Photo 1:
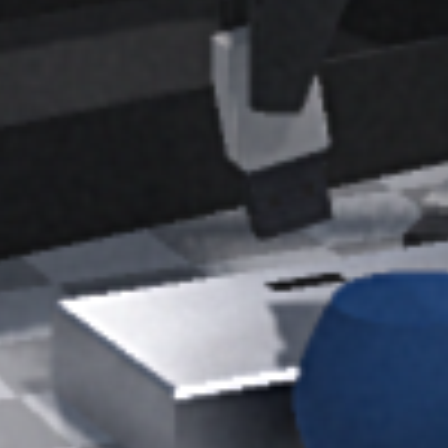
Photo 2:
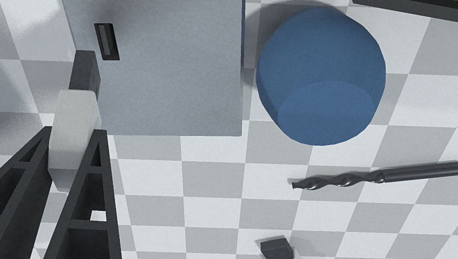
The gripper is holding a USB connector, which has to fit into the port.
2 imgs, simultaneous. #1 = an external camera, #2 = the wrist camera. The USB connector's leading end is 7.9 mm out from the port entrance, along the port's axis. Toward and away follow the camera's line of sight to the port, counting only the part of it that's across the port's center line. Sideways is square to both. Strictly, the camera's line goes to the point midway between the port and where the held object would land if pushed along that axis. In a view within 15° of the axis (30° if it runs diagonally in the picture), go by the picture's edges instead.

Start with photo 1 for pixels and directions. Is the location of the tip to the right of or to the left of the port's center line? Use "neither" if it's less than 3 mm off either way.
neither

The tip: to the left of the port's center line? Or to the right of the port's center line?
Left

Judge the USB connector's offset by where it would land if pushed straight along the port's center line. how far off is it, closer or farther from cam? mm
farther, 2.8 mm

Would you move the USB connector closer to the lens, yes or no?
Yes

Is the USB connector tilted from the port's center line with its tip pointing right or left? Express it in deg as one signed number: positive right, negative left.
10

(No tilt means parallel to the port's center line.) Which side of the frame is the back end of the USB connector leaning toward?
Left

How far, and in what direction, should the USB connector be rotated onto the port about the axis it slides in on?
5 degrees counterclockwise

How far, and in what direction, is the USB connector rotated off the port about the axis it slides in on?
5 degrees clockwise

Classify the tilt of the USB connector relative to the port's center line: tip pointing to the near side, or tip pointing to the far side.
Far side

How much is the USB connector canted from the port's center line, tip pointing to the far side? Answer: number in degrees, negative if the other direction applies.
5
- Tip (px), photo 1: (292, 226)
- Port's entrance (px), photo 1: (306, 282)
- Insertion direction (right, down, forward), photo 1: [0.00, 0.98, 0.20]
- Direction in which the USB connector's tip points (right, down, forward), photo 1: [0.16, 0.94, 0.29]
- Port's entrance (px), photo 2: (107, 42)
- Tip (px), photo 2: (88, 64)
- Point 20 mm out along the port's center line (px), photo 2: (93, 97)
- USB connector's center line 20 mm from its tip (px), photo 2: (76, 134)
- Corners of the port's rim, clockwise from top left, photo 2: (93, 23), (112, 23), (120, 60), (102, 60)
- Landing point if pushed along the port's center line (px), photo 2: (94, 44)
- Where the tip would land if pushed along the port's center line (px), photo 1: (292, 276)

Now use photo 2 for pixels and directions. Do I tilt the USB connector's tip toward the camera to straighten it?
No.

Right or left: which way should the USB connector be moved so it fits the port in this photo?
right

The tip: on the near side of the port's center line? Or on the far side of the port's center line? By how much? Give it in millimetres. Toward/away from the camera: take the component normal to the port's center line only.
1.9 mm to the far side

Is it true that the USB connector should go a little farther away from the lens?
No
